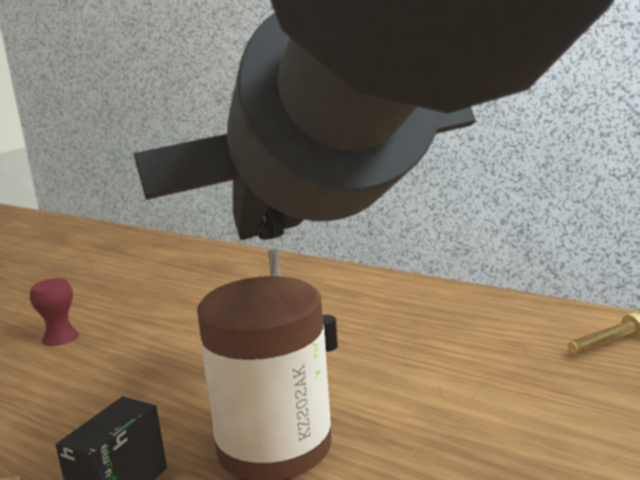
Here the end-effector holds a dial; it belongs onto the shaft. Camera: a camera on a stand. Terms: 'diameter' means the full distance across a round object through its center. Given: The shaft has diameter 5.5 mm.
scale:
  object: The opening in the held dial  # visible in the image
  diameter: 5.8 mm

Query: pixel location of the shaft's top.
(273, 250)
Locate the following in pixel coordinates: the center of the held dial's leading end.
(271, 235)
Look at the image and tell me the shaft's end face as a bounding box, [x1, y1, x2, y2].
[268, 248, 278, 252]
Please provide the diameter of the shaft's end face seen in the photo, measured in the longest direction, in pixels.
10 px
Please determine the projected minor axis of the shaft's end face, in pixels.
3 px
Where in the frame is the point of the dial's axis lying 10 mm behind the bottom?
(268, 217)
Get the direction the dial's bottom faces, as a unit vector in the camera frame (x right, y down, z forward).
[0.15, 0.93, 0.33]
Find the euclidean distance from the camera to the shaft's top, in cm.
37.0 cm
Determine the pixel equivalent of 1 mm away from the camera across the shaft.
0.6
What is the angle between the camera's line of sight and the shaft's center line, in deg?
70.5°
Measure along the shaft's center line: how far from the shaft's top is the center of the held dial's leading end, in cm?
0.90 cm
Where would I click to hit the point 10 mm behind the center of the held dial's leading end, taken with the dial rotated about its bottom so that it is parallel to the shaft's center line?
(269, 217)
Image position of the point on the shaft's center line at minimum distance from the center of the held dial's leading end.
(271, 235)
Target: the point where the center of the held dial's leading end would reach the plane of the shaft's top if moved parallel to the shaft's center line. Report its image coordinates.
(273, 250)
